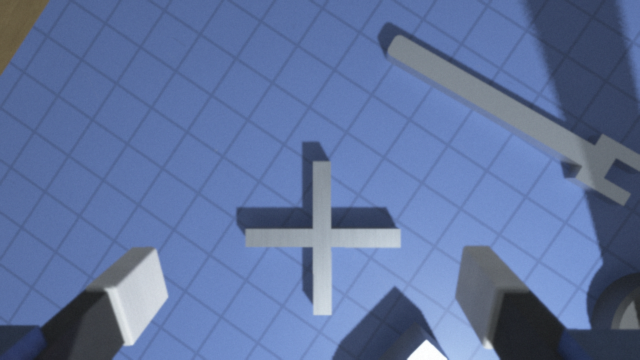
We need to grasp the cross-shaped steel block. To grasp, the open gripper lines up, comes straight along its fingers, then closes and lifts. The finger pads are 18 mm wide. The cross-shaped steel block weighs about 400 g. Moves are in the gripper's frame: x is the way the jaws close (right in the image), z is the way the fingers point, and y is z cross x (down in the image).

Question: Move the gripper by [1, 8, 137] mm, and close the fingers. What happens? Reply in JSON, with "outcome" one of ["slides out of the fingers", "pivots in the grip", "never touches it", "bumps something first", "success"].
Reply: {"outcome": "never touches it"}

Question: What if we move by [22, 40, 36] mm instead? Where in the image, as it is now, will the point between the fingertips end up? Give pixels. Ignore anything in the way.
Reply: [359, 293]

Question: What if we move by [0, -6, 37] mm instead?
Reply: [313, 207]

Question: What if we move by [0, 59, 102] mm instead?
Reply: [320, 249]

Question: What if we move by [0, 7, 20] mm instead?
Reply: [311, 254]

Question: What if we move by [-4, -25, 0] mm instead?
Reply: [291, 205]

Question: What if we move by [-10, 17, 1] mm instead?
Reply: [282, 311]

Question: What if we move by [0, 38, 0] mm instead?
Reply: [311, 357]

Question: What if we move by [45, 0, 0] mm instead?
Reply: [444, 272]
